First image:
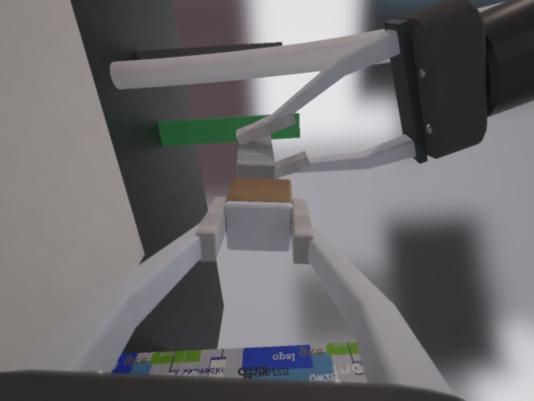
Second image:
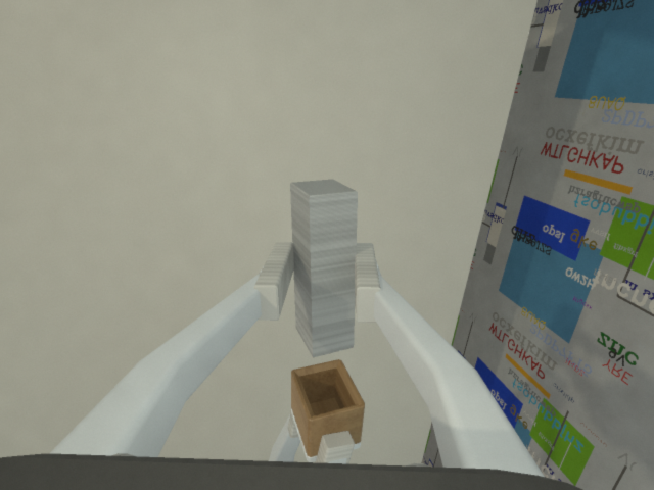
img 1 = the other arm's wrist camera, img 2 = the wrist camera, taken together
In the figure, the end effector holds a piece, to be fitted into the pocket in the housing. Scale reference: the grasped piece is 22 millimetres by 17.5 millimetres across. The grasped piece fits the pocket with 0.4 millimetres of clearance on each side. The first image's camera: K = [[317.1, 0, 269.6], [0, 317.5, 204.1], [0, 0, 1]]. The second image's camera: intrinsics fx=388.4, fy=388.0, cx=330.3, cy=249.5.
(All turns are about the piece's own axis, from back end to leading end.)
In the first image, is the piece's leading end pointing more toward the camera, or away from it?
Toward
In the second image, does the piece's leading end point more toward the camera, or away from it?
Away
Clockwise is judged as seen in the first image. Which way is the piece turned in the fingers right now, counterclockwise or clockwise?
Clockwise
